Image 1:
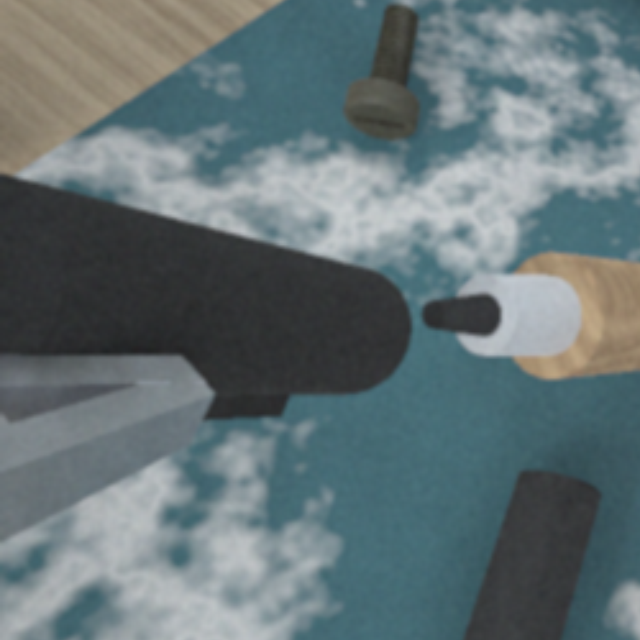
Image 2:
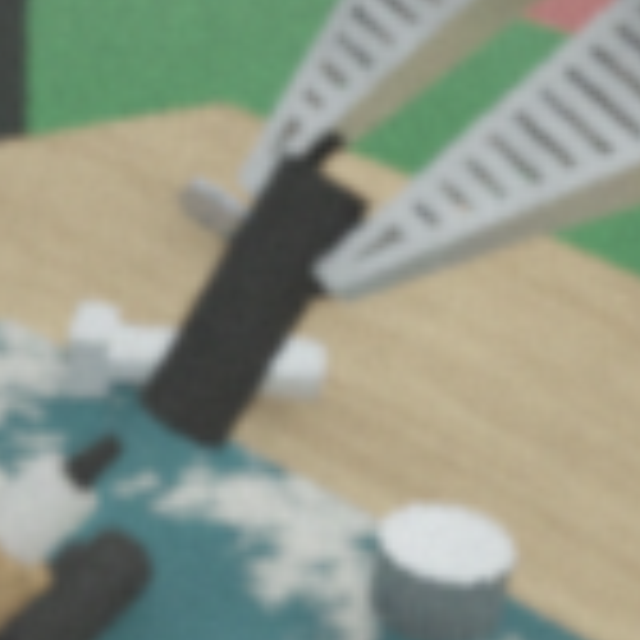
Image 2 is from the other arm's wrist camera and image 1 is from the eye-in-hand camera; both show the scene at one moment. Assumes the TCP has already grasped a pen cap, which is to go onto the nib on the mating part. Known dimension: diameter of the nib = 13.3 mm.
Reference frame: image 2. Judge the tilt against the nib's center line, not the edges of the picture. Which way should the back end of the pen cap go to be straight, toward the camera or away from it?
Away from the camera, by 5.0°.

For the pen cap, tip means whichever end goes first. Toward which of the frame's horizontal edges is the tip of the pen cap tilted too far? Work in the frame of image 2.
Toward the bottom edge

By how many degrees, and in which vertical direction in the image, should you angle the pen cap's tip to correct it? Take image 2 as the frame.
18.2° up

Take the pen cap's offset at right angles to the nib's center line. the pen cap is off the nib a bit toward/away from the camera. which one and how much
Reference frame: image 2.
away, 2 mm

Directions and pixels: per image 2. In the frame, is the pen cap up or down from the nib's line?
It's down from the line in the frame.

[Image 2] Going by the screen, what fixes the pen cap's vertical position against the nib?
Bring it higher
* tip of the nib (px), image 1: (432, 314)
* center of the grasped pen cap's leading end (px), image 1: (350, 330)
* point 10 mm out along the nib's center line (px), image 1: (370, 314)
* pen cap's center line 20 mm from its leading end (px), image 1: (235, 316)
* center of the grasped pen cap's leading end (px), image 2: (179, 424)
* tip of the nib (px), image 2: (117, 440)
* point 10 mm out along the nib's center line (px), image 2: (163, 400)
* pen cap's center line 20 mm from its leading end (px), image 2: (241, 320)
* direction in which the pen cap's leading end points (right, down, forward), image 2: [-0.49, 0.81, 0.32]
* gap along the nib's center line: 9 mm
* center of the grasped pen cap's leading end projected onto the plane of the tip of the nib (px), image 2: (137, 460)
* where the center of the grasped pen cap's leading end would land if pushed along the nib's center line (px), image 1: (407, 329)

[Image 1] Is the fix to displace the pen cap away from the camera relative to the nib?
No

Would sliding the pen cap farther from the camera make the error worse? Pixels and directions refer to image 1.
Yes

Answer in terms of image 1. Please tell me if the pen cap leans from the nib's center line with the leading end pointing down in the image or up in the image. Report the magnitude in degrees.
4.8° down

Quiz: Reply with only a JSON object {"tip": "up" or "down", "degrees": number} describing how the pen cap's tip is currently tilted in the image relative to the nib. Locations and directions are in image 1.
{"tip": "down", "degrees": 4.8}
